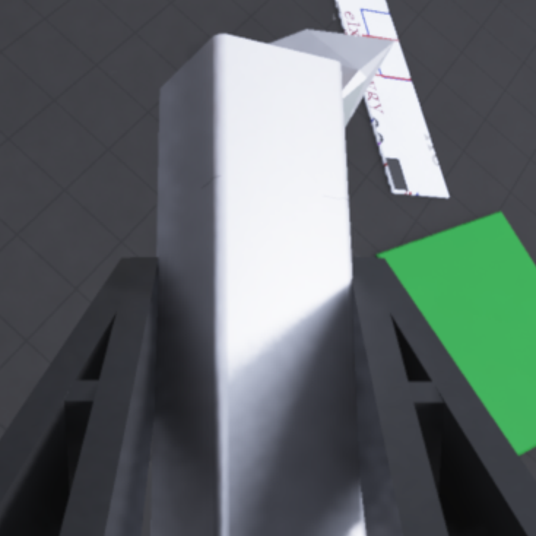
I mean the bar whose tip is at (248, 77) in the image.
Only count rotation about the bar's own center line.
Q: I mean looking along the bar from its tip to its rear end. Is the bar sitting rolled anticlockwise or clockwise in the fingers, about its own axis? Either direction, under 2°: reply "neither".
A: Anticlockwise
